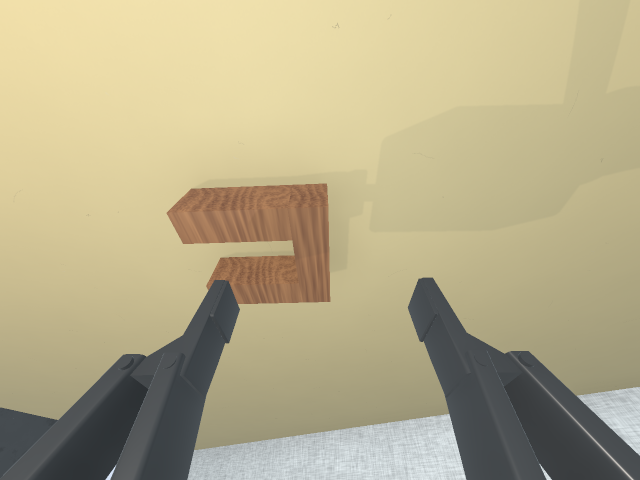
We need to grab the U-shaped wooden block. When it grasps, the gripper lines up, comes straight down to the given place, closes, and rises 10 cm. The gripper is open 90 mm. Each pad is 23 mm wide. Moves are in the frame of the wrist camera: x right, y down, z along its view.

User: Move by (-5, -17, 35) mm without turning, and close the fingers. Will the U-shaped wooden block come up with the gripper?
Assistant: Yes

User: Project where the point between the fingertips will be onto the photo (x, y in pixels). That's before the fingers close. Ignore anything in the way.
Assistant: (315, 255)

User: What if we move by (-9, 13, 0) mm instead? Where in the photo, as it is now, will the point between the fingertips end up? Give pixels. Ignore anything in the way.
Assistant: (306, 319)

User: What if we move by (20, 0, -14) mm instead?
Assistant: (369, 302)
